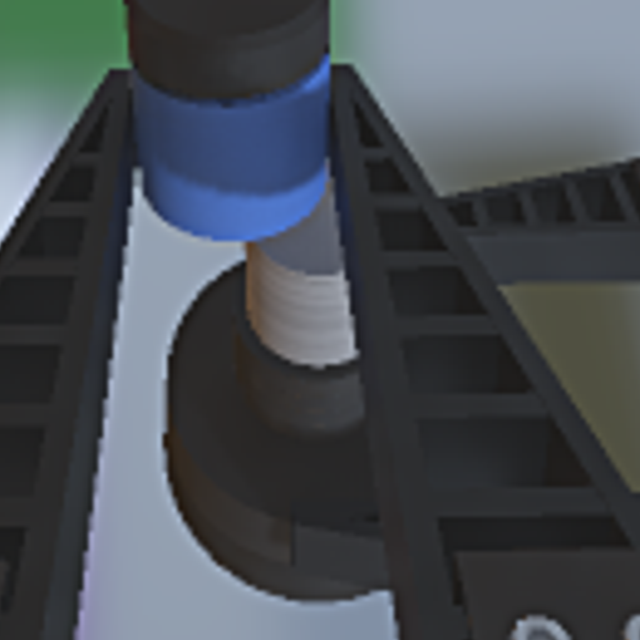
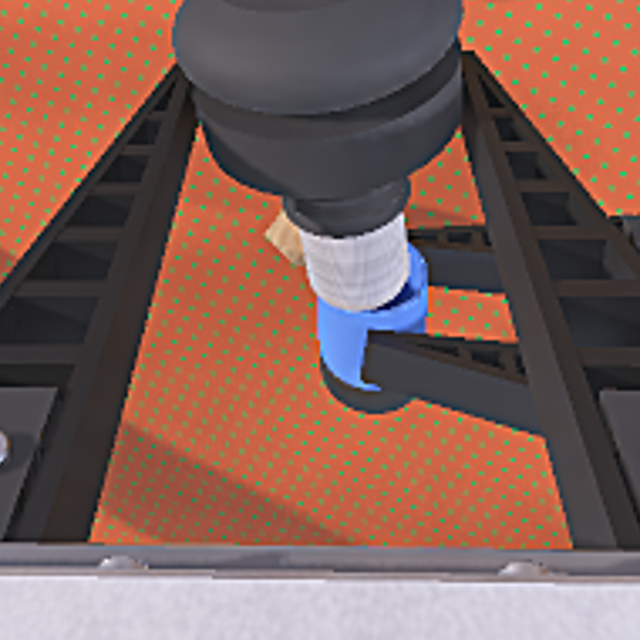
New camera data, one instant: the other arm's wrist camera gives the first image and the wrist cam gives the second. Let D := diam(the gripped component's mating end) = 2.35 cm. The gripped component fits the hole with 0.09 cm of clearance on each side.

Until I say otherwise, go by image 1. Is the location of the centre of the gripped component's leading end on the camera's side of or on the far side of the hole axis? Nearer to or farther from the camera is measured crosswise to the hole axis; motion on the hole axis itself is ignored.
far side
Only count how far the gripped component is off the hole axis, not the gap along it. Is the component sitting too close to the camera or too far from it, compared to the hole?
Too far
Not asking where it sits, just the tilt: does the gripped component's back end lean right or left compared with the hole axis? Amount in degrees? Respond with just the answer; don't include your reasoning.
left, 0.1 deg
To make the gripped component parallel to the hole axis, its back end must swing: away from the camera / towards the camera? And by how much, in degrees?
towards, 7.0 deg
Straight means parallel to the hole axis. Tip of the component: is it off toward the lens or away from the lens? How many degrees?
Toward the lens, 7.0°
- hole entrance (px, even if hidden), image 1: (233, 172)
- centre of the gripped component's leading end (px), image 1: (317, 215)
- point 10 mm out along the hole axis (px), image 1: (235, 221)
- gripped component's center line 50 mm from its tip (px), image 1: (312, 387)
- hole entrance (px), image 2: (372, 269)
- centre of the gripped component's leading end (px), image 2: (359, 270)
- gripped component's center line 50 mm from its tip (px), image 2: (328, 86)
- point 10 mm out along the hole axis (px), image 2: (372, 238)
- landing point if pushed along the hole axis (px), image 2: (359, 312)
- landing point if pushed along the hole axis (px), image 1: (318, 153)
